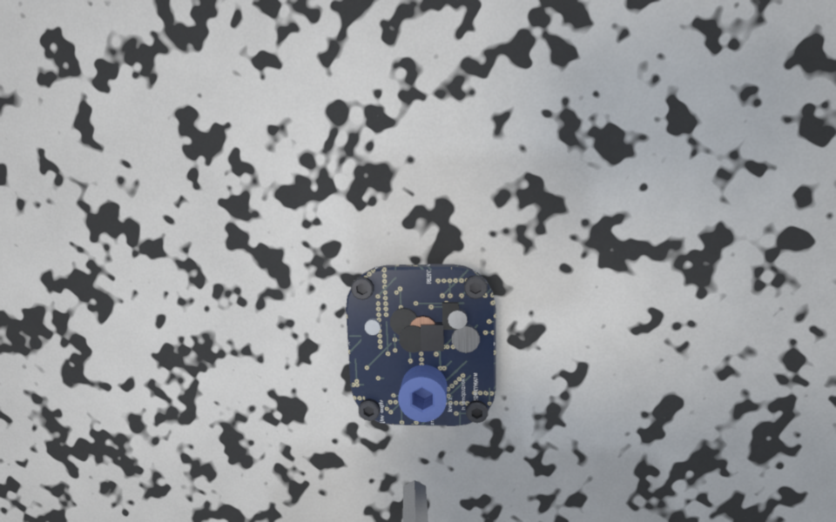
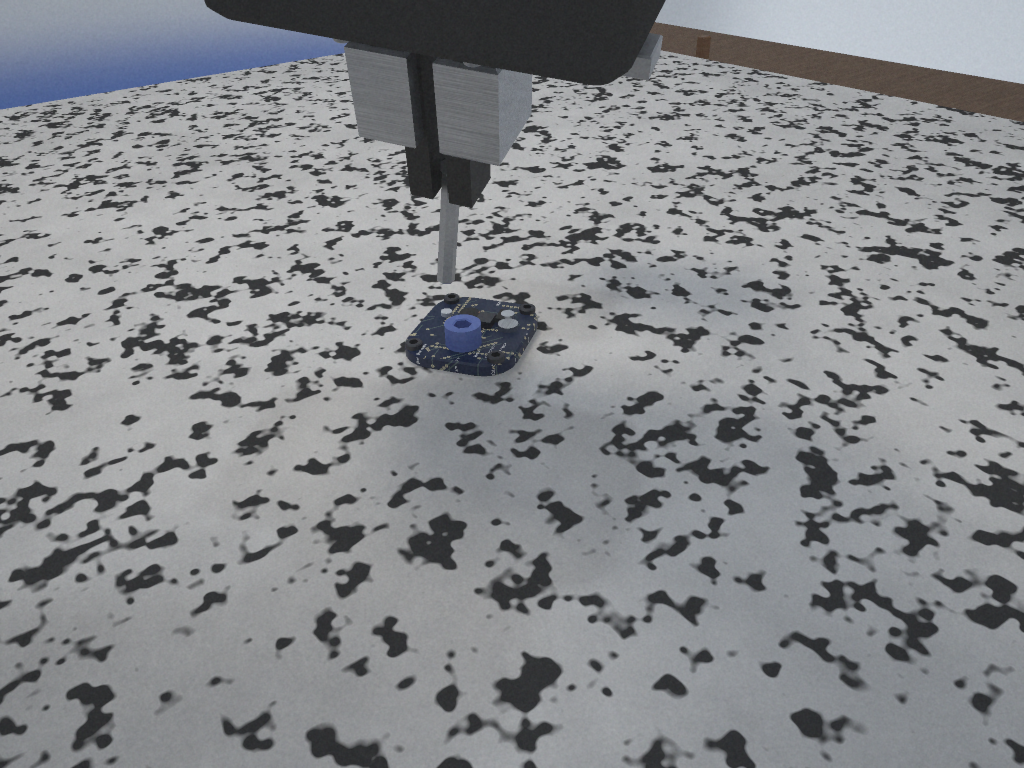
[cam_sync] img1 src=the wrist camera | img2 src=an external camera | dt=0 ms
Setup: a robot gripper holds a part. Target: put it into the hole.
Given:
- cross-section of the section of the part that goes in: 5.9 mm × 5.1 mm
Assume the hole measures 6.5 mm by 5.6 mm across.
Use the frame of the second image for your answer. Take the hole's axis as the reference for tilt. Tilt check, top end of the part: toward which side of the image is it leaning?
Right
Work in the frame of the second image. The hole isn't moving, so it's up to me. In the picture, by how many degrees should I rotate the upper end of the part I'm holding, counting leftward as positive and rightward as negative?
6.6°
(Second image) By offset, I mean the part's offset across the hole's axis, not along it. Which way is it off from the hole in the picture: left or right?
Left
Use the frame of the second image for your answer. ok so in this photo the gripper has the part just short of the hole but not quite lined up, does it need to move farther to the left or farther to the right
farther to the right
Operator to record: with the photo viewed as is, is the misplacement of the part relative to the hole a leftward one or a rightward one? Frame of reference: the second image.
Leftward
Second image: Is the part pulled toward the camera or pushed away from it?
pulled
